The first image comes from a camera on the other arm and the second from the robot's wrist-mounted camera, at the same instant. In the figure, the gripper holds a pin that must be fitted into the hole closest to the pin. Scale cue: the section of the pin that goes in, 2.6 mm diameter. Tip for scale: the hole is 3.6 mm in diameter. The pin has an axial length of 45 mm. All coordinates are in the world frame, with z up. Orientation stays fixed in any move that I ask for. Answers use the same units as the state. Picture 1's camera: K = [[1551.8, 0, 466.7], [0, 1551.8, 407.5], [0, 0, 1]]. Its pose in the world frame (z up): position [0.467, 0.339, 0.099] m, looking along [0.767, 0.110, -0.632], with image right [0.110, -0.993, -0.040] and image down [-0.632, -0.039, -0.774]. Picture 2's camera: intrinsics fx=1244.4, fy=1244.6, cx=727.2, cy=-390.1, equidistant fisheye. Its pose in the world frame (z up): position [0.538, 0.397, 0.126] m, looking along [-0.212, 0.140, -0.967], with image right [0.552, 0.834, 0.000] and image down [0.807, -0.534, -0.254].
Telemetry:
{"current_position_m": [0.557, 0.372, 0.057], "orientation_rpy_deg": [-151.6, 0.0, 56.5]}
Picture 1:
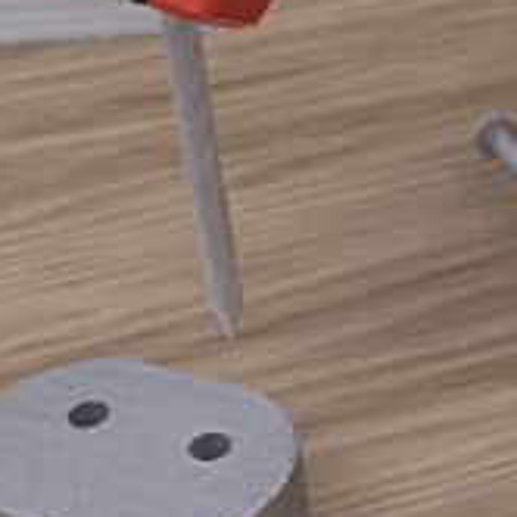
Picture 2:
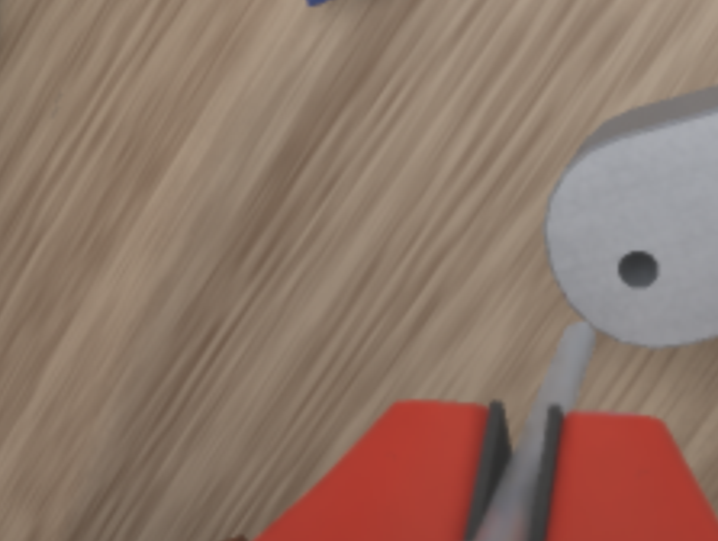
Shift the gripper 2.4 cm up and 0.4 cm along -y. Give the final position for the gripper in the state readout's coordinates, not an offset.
[0.557, 0.368, 0.081]

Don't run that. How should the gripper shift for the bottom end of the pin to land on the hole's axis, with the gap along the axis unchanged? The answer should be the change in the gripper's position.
[0.001, 0.004, 0.000]

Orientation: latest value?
[-151.6, 0.0, 56.5]
